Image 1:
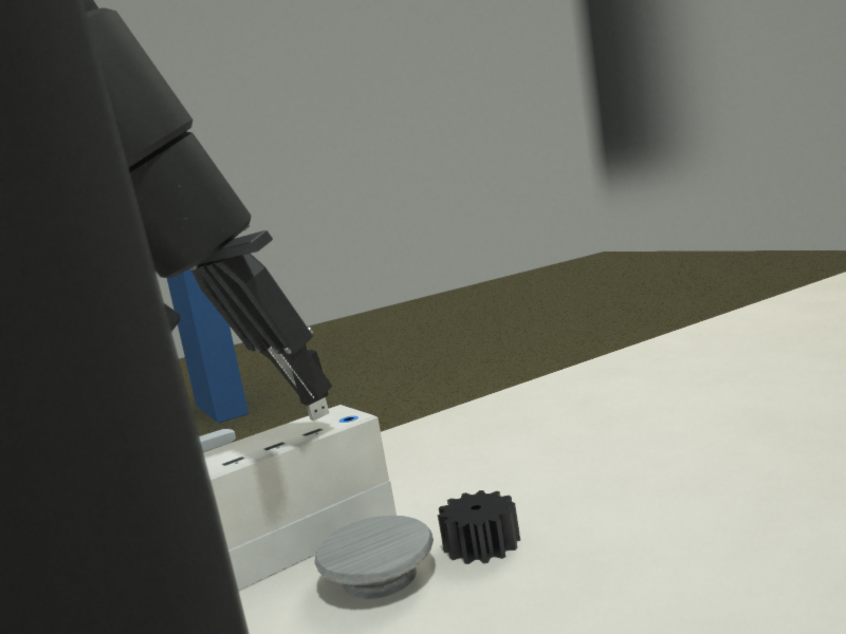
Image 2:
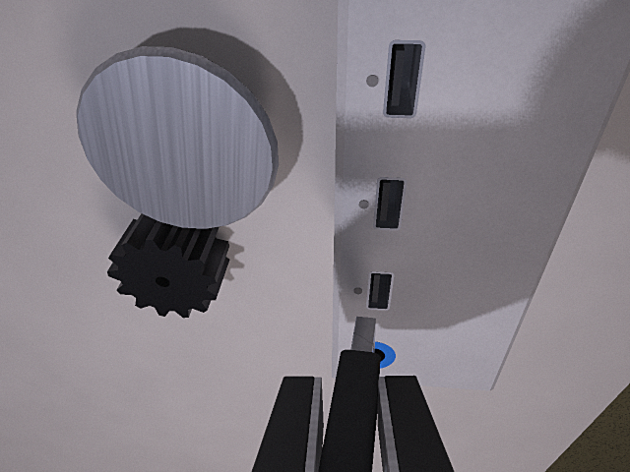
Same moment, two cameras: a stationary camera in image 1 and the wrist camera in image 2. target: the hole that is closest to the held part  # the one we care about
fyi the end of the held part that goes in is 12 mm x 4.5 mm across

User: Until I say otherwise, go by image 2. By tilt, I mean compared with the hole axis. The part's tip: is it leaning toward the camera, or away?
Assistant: away
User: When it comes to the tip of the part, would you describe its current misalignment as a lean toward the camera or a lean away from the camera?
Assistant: Away
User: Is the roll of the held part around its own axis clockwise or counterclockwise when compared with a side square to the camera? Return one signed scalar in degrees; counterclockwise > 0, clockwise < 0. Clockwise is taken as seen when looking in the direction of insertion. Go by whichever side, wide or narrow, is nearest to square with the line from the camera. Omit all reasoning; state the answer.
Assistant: 4
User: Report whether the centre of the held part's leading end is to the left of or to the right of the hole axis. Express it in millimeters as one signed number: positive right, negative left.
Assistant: -3
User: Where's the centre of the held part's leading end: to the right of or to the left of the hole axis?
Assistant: Left
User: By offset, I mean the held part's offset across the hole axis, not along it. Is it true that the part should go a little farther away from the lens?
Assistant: No
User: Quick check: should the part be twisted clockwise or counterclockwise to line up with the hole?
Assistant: clockwise
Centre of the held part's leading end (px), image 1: (319, 416)
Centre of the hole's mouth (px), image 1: (312, 432)
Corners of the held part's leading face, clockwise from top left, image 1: (309, 419), (325, 411), (329, 413), (313, 421)
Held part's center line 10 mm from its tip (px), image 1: (315, 402)
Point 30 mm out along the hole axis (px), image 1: (303, 386)
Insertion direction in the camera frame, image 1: [0.16, 0.97, 0.18]
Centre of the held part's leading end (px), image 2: (365, 335)
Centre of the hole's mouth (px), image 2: (379, 291)
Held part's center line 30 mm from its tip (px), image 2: (349, 456)
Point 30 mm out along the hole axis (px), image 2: (381, 407)
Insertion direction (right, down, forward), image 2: [0.09, -0.64, 0.77]
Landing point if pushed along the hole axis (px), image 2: (366, 305)
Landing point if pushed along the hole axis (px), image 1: (322, 430)
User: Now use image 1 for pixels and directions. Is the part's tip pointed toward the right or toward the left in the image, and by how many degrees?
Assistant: Toward the right, 4°
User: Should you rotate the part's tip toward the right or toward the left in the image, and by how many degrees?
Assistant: Toward the left, 4°
